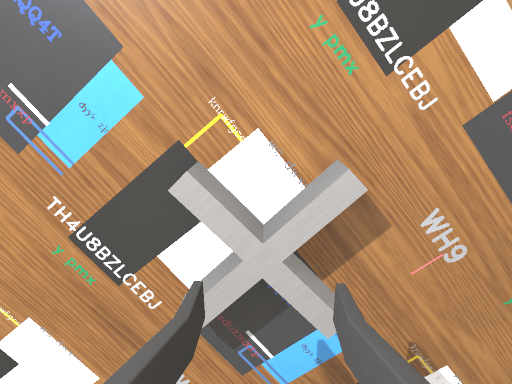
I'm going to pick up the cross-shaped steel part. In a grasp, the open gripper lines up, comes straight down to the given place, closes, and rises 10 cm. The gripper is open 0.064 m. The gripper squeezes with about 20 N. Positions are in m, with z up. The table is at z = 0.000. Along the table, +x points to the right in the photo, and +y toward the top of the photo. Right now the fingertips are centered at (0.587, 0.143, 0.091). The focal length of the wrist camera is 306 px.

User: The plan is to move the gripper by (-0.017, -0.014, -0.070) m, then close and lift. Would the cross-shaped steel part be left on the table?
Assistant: Yes.
